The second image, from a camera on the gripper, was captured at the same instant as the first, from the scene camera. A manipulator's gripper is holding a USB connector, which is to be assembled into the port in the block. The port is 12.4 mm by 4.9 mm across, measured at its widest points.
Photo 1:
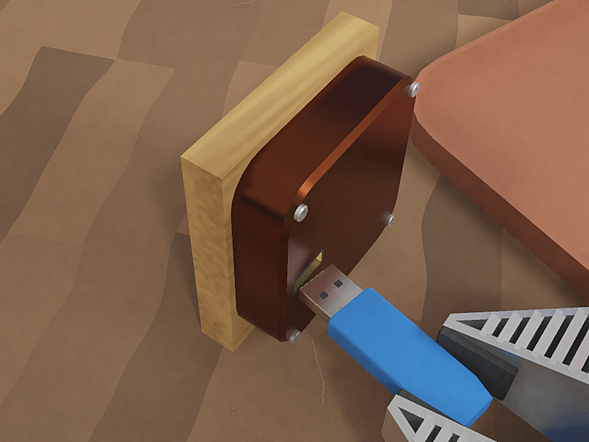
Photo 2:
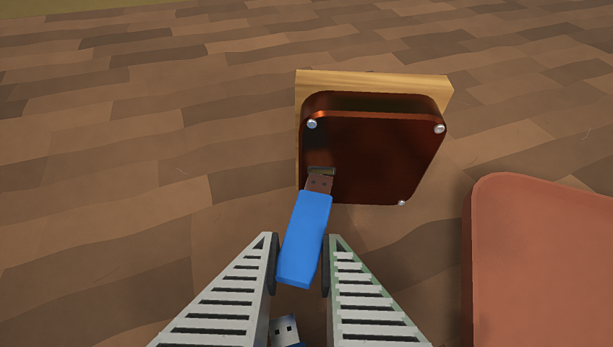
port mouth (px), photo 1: [308, 272]
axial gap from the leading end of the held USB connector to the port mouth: 2.3 mm
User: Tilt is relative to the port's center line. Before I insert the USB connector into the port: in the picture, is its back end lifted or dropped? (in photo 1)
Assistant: Dropped
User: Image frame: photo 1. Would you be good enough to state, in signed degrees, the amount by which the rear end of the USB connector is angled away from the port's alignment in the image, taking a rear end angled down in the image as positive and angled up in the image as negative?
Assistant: +10°
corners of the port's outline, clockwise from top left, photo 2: [309, 167], [334, 168], [333, 174], [308, 173]
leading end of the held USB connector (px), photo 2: [321, 177]
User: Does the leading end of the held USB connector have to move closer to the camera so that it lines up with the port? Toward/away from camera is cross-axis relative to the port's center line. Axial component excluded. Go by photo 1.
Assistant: yes
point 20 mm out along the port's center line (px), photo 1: [374, 310]
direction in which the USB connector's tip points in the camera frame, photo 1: [-0.68, -0.58, 0.45]
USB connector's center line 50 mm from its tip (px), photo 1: [464, 412]
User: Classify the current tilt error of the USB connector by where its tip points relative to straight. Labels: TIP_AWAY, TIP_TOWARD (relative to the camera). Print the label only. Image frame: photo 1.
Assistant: TIP_AWAY
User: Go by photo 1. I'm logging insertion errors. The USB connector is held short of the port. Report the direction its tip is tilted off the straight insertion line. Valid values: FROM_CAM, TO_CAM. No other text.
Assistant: FROM_CAM
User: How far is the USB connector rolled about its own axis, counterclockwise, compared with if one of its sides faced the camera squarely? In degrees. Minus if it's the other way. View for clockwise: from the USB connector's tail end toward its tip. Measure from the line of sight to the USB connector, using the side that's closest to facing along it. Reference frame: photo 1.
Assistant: -27
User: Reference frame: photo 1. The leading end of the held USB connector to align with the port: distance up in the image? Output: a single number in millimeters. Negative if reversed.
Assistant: 1.1
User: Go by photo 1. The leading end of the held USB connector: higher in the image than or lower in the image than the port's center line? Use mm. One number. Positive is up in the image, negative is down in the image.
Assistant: -1.1
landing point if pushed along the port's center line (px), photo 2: [321, 173]
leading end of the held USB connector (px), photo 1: [315, 280]
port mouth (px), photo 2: [321, 170]
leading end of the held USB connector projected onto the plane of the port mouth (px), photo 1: [308, 276]
